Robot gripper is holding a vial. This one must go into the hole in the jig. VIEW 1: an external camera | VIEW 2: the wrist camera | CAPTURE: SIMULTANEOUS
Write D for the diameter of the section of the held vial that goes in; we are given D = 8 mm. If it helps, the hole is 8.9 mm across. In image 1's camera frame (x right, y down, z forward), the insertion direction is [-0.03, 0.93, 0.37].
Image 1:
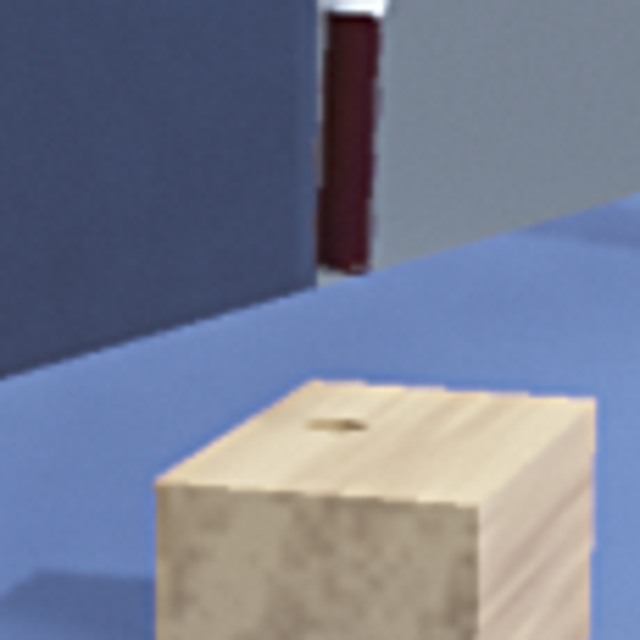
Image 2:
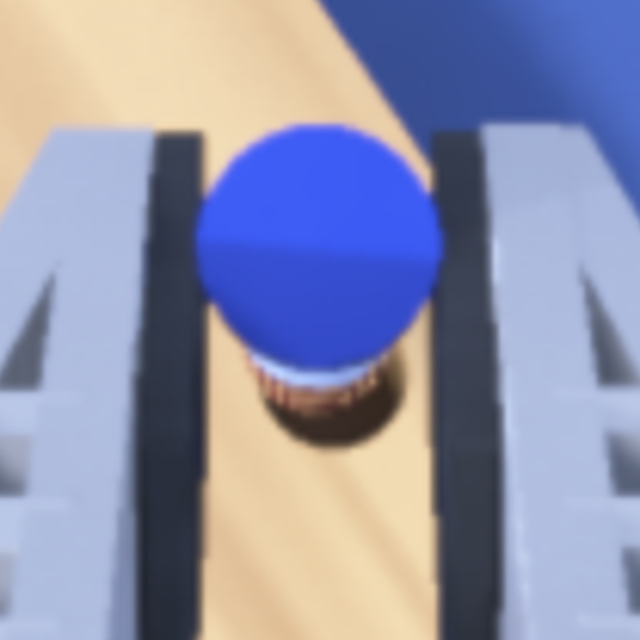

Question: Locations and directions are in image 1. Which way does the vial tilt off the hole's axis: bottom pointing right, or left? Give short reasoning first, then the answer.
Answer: Bottom at (341, 271)
30 mm back along its center line: (351, 31)
If it were straight, that would be at (342, 31)
The difference has a component of 9.5 px right
At about 7.94 px/mm, that's 9.5 / 7.94 = 1.2 mm
Its tail end leans asin(1.2 / 30) = 2° that way, so its bottom points left
So: Left

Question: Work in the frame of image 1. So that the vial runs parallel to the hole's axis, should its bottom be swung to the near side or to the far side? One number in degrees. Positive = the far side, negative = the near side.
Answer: 2
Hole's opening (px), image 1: (335, 425)
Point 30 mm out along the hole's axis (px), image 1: (335, 193)
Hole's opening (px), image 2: (333, 374)
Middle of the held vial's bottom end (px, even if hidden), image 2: (316, 339)
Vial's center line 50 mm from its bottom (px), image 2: (317, 273)
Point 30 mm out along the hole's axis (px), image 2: (335, 314)
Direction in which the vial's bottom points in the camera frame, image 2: [0.00, 0.10, 0.99]
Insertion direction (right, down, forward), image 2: [0.00, 0.16, 0.99]
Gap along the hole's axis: 20.3 mm
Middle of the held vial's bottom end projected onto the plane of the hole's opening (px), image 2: (316, 378)
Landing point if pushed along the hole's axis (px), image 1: (341, 426)
